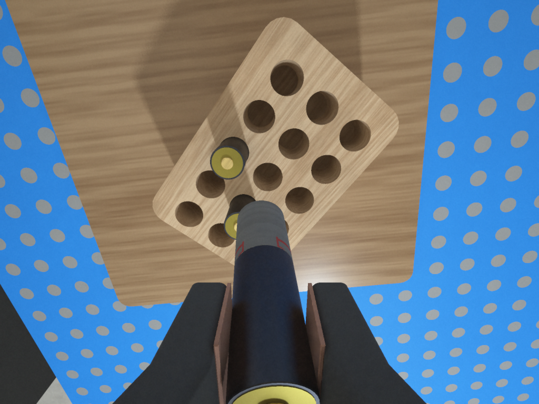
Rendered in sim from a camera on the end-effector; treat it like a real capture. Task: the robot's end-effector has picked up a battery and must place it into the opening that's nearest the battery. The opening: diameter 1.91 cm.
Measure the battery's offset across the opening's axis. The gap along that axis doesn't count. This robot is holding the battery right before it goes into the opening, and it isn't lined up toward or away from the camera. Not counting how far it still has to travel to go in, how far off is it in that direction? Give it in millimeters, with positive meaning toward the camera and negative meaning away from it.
+3.8 mm

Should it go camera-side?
No.

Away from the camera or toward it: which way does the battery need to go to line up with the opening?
away

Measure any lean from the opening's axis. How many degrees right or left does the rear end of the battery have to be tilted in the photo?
4° left.

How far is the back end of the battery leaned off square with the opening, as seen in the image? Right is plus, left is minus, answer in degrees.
4°

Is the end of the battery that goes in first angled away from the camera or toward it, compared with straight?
toward

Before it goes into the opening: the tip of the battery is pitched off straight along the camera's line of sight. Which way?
Toward the lens

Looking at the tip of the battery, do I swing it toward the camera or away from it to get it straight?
Away

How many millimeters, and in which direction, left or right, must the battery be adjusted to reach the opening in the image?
2.5 mm, right
